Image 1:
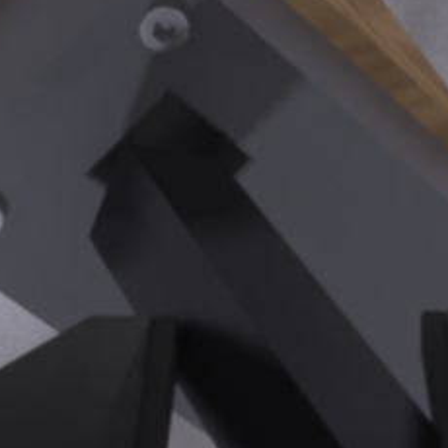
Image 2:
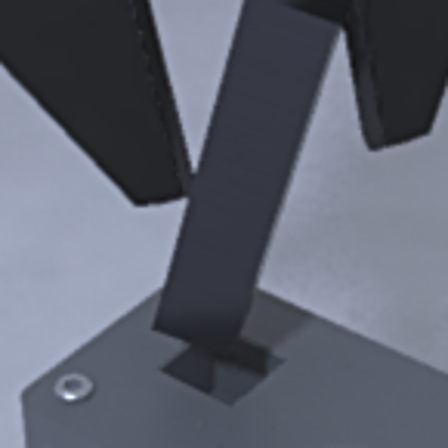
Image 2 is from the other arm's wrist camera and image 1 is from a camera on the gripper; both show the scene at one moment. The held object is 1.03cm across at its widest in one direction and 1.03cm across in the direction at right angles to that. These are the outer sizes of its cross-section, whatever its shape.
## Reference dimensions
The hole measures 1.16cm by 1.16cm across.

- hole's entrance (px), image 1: (171, 166)
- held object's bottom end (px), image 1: (154, 197)
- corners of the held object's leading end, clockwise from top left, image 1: (124, 141), (219, 159), (182, 249), (88, 236)
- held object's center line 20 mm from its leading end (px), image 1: (235, 312)
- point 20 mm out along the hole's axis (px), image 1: (202, 266)
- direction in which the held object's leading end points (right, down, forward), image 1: [-0.43, -0.46, 0.78]
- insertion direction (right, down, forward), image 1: [-0.22, -0.42, 0.88]
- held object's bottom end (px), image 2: (201, 319)
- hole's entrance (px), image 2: (222, 362)
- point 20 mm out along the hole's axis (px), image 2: (223, 235)
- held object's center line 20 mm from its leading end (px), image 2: (239, 194)
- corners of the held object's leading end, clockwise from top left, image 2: (174, 282), (250, 310), (230, 358), (151, 329)
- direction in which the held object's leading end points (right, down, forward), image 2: [-0.28, 0.74, 0.61]
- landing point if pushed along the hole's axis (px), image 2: (202, 362)
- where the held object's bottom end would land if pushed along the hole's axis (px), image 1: (145, 165)

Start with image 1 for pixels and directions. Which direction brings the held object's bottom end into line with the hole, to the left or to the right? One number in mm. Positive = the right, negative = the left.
2.5

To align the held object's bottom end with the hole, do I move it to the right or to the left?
right

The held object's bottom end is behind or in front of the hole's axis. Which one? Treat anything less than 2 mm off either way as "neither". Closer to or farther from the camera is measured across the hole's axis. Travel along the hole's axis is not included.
neither

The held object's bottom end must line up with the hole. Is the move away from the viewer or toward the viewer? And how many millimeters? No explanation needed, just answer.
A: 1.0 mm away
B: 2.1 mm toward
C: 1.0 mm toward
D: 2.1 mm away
A

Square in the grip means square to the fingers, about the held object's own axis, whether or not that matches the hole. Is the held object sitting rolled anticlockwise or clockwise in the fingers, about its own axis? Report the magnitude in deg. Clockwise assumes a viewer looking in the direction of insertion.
25.2° clockwise

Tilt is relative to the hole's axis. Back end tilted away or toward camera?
away

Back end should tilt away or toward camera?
toward

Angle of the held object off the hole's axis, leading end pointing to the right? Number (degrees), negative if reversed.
-11.5

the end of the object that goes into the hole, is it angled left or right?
left

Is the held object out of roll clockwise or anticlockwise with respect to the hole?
anticlockwise

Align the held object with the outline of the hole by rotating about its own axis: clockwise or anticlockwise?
clockwise

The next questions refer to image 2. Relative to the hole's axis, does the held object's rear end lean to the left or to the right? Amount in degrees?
13.1° right

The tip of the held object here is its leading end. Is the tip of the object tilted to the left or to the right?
The tip is tilted to the left.
